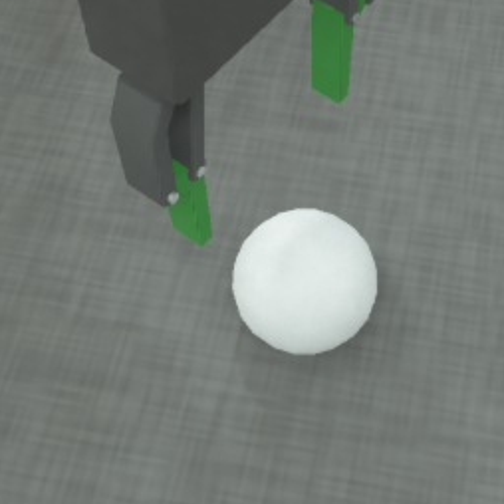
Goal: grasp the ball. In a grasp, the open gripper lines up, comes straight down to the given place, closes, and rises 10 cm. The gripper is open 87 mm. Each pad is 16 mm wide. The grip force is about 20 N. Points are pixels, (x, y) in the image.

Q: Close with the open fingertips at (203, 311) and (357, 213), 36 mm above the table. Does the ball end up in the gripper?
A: Yes
